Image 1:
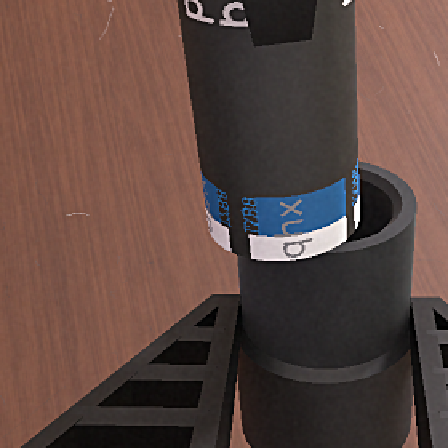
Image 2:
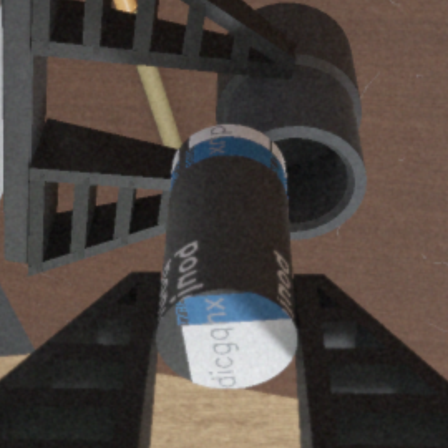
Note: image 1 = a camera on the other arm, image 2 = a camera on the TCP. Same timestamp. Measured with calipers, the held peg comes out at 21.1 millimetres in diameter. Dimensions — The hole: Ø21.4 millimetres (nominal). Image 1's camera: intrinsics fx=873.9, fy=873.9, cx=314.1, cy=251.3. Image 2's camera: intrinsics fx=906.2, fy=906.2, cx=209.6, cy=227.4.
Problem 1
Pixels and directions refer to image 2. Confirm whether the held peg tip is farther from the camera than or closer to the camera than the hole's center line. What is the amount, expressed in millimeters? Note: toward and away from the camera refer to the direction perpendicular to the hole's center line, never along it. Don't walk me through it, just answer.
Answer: closer, 8.3 mm
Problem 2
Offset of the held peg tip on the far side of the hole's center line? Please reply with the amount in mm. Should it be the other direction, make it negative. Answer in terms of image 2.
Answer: -8.3
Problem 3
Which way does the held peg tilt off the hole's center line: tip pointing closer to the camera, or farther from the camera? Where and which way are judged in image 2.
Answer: farther
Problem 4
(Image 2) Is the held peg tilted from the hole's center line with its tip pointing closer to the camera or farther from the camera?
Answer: farther
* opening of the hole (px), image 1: [325, 201]
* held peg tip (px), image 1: [283, 217]
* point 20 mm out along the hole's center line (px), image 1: [324, 80]
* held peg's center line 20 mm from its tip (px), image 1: [273, 83]
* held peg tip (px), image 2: [228, 172]
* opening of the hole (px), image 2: [293, 186]
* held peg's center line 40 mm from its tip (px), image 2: [226, 325]
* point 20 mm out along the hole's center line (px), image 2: [298, 255]
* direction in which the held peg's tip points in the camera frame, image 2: [0.02, -0.63, 0.78]
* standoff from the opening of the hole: 5.7 mm
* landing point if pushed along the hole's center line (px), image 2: [229, 154]
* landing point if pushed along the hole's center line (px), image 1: [285, 251]
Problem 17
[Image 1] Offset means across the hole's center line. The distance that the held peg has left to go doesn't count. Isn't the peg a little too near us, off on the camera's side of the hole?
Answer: Yes
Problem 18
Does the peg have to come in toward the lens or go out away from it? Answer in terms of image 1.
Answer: out
